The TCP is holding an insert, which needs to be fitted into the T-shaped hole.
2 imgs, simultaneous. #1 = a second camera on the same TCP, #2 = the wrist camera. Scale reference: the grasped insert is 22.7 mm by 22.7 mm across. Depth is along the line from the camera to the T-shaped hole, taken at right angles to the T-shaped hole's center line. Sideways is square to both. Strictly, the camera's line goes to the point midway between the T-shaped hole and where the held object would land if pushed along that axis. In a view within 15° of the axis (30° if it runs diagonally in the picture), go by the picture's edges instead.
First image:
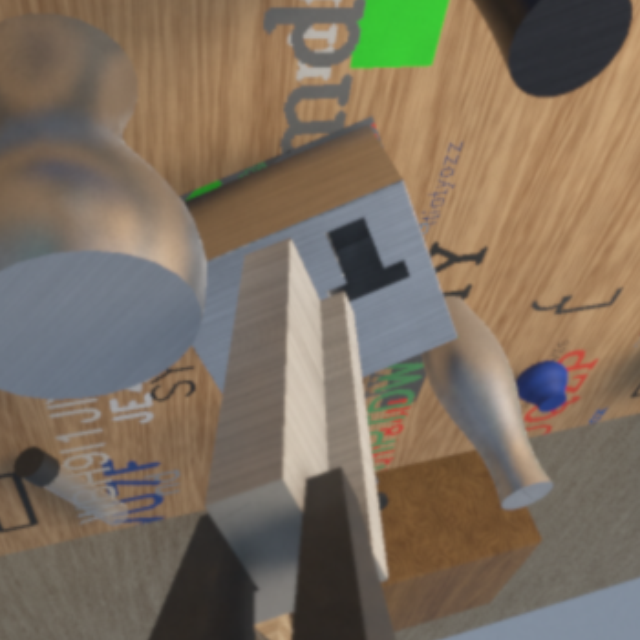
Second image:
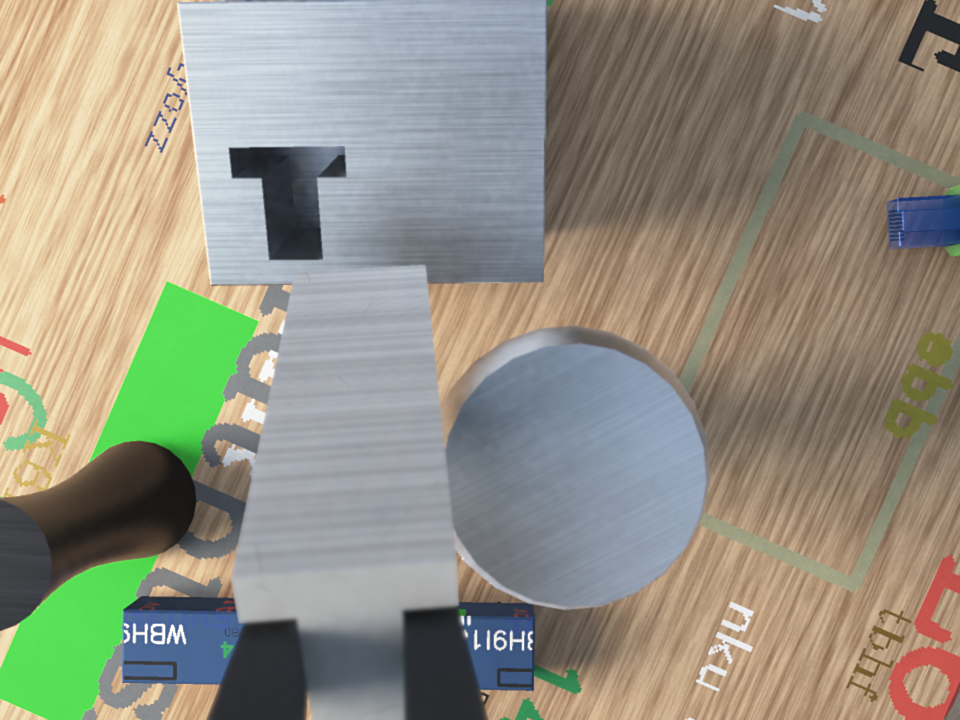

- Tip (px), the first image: (288, 289)
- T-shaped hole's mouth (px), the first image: (358, 259)
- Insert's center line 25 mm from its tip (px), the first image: (286, 345)
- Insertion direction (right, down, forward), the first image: [-0.22, -0.53, 0.82]
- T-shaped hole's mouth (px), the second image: (291, 204)
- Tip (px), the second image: (365, 326)
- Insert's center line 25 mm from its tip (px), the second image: (363, 396)
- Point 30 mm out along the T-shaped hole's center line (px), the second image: (257, 240)
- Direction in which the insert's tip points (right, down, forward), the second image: [-0.09, -0.47, 0.88]
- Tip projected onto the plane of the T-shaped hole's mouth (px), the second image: (381, 283)
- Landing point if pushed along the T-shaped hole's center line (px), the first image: (274, 234)
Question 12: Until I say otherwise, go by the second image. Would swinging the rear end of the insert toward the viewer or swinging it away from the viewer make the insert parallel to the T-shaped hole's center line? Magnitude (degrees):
3° toward
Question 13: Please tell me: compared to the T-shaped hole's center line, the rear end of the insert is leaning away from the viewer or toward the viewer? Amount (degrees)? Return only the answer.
3° away
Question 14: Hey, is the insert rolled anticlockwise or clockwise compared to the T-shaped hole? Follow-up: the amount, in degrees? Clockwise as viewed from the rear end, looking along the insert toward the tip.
1° anticlockwise
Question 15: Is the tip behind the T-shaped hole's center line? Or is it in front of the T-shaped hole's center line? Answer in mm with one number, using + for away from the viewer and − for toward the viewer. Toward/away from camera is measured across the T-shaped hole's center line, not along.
4.4
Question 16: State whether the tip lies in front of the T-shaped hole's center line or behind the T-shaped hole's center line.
Behind
